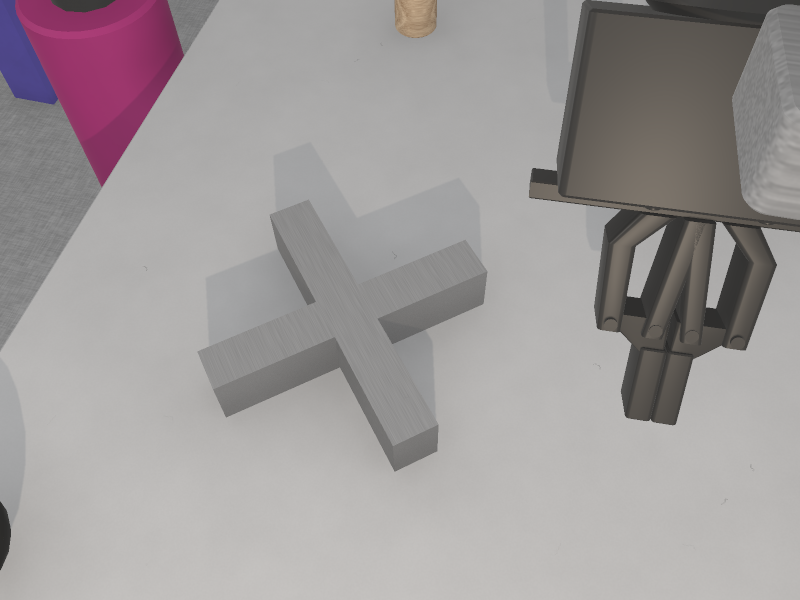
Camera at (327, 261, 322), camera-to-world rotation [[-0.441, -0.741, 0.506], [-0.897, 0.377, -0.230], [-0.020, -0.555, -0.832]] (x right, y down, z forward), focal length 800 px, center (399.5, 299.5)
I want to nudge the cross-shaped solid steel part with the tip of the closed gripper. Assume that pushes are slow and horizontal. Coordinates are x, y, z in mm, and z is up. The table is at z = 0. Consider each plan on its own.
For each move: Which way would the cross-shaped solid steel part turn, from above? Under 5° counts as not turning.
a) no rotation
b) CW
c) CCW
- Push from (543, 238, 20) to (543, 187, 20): b
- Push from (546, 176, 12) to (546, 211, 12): c
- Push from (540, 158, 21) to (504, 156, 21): b
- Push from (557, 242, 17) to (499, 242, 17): c
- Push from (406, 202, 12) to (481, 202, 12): a
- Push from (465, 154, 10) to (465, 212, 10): b
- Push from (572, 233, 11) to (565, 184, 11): b
